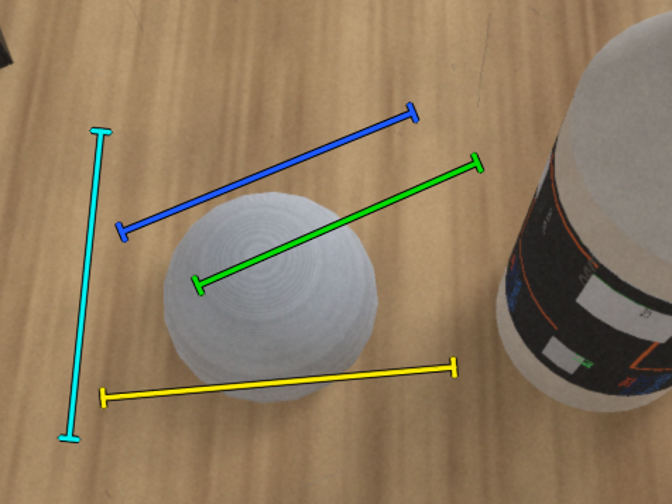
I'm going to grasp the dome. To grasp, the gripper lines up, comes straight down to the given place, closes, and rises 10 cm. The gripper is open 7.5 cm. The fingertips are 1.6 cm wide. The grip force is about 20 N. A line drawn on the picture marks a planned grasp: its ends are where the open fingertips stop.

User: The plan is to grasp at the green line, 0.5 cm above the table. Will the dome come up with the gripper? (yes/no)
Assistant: no
